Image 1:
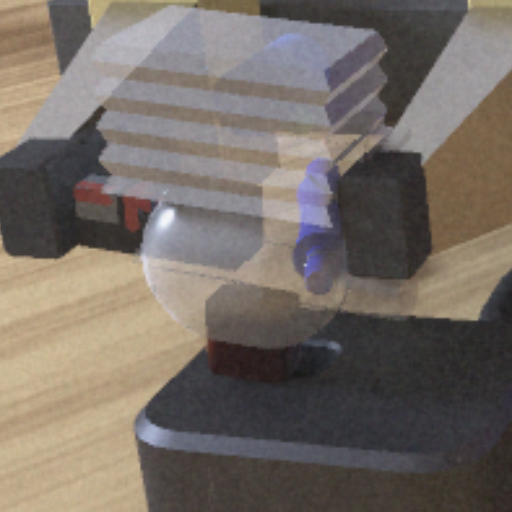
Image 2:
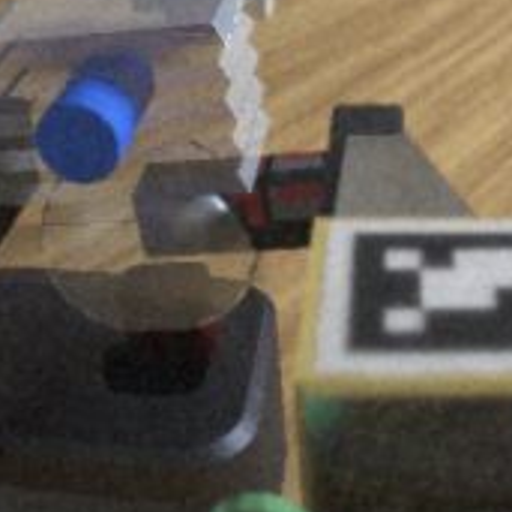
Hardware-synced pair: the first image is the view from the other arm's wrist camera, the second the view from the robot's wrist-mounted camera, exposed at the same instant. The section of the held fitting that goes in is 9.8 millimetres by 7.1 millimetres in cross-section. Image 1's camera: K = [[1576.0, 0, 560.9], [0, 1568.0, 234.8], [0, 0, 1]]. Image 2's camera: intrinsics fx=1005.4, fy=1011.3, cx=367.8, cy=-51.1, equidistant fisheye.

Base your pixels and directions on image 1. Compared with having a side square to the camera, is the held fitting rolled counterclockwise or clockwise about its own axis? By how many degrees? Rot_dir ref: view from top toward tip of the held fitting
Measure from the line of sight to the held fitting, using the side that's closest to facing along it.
Clockwise, 26 deg
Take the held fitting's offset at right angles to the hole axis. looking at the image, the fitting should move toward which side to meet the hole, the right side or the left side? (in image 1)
the right side
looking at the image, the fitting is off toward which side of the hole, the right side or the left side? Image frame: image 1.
the left side
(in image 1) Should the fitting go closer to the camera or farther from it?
Farther
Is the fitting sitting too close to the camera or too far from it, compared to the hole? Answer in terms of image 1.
Too close
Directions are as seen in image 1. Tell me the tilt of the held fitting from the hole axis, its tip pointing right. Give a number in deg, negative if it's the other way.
-5
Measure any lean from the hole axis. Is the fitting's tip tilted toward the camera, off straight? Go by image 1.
No.
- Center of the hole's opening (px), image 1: (286, 356)
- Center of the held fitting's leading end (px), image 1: (255, 366)
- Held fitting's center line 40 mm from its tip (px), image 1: (242, 37)
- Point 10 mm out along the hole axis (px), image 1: (276, 280)
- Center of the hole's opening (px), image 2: (153, 367)
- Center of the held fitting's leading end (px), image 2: (177, 342)
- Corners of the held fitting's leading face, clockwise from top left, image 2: (144, 326), (221, 324), (213, 359), (132, 361)
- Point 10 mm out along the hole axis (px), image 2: (142, 294)
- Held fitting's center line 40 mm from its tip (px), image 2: (103, 9)
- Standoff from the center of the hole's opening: 0.6 mm
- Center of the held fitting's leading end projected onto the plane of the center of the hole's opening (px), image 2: (178, 346)
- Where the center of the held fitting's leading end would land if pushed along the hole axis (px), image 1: (255, 370)
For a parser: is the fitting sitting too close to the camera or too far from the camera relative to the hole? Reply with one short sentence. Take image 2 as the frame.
It is too far from the camera.
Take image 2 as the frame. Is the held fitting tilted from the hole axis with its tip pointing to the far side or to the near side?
Near side
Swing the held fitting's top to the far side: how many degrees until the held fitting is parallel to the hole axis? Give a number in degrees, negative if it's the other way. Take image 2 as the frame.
-2
